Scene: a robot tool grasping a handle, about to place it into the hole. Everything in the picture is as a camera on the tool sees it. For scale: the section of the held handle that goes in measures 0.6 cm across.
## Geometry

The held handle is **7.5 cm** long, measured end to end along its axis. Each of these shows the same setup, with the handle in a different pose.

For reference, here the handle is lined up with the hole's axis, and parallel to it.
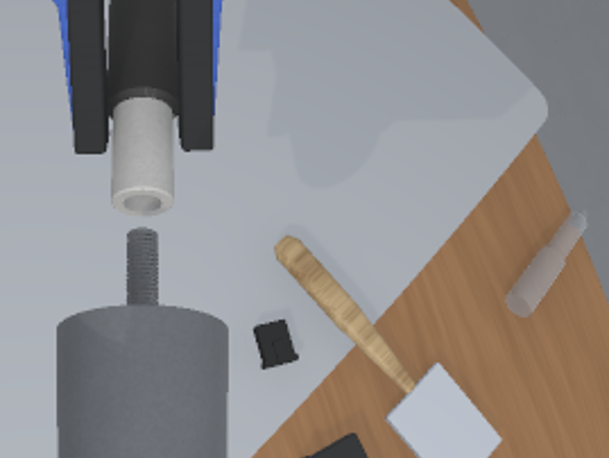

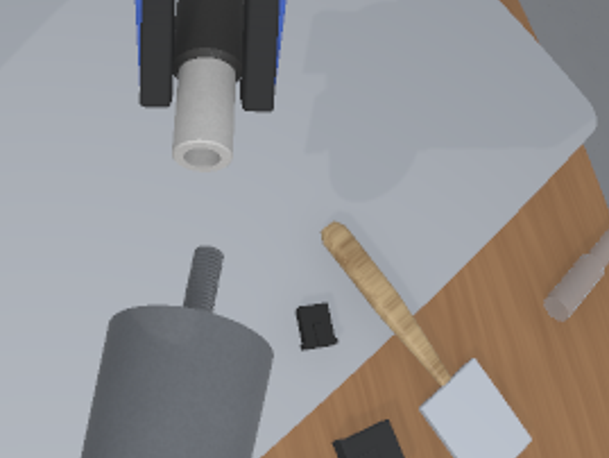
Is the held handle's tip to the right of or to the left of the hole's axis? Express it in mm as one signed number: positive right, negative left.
2.5

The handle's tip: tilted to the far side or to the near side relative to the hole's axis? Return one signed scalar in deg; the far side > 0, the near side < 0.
6

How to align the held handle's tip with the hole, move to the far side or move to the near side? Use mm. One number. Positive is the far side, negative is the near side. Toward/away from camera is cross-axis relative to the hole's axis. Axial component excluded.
-5.2
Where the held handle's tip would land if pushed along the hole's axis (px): (213, 171)
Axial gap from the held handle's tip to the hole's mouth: 18.1 mm

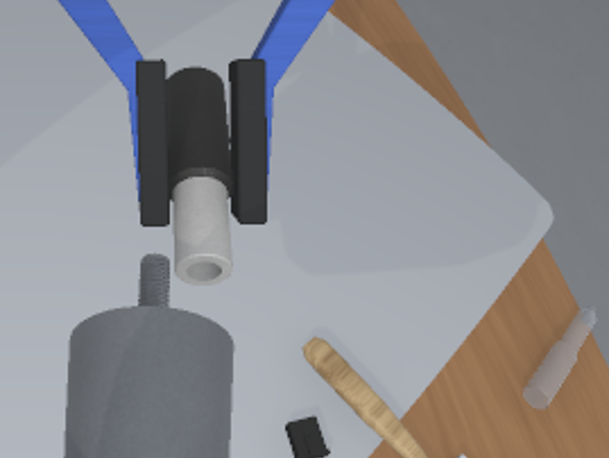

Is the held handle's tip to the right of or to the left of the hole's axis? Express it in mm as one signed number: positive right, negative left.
-9.8

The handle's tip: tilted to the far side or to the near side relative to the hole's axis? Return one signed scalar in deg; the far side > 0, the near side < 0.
0

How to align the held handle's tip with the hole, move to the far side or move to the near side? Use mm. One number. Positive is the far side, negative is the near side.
5.8
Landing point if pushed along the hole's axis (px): (155, 257)
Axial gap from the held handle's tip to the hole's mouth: 0.9 mm

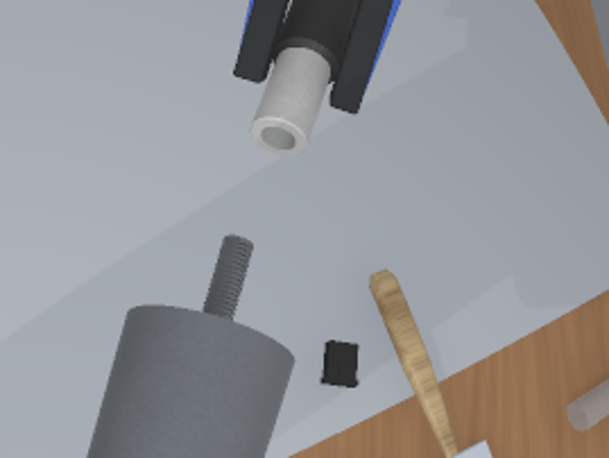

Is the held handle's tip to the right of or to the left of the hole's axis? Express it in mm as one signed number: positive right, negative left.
-0.3

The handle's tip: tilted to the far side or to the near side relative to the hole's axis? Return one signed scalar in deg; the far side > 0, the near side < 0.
-6

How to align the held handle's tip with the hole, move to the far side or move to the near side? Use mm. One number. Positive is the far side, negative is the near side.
1.2
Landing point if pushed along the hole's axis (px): (277, 134)
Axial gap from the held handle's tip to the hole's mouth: 25.9 mm

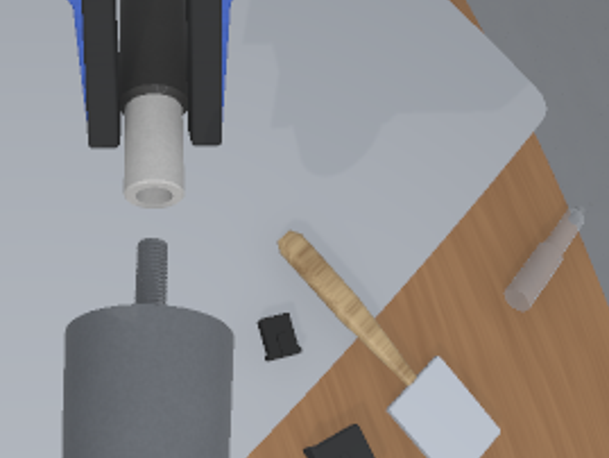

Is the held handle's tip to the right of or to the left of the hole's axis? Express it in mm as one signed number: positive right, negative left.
-0.4

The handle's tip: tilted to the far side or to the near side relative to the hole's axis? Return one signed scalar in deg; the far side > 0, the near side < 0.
5

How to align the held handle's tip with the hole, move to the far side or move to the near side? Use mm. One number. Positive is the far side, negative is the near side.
0.0
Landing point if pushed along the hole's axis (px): (152, 196)
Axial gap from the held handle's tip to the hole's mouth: 10.5 mm

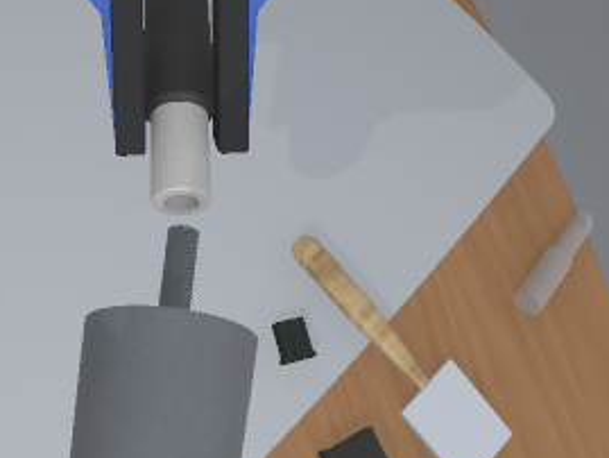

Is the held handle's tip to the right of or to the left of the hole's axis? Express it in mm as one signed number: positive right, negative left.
0.3

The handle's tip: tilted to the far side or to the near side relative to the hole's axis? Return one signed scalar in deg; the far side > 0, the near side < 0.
-2

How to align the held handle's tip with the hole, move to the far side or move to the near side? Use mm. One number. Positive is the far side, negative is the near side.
8.7
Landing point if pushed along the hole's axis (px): (182, 182)
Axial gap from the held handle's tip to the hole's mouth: 10.1 mm

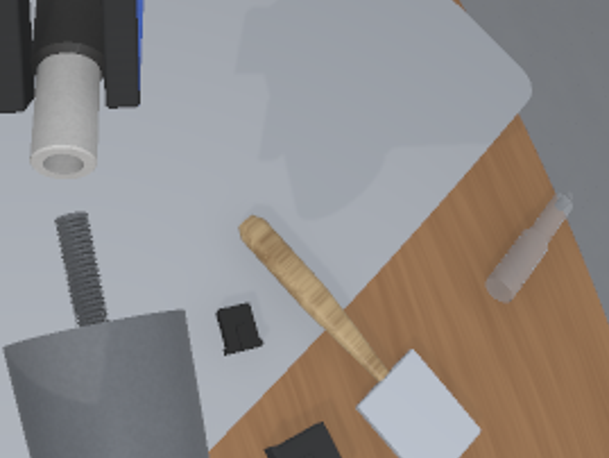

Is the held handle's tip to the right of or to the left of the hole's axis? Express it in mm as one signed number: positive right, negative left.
1.8

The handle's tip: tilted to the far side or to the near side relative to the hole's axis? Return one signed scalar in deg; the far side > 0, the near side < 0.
-14

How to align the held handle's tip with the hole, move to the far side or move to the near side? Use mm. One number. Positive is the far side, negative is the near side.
3.0
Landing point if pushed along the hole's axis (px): (73, 156)
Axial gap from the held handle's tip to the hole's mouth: 11.7 mm

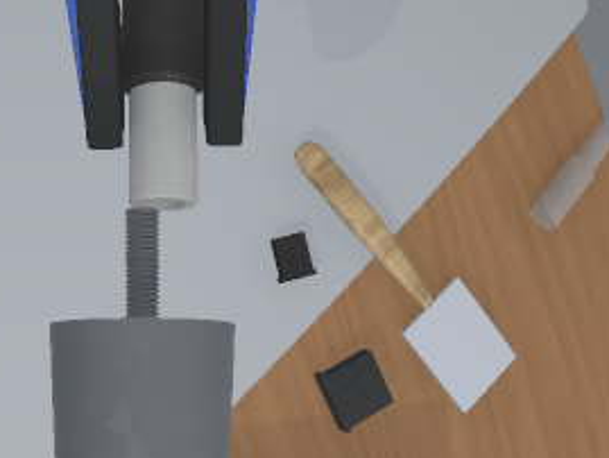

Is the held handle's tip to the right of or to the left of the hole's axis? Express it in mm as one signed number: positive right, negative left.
-3.6

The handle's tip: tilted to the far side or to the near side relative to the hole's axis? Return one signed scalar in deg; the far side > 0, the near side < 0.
1

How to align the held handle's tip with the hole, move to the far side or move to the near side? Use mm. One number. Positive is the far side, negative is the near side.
2.9
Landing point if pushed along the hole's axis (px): (142, 201)
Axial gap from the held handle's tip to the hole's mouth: 1.6 mm
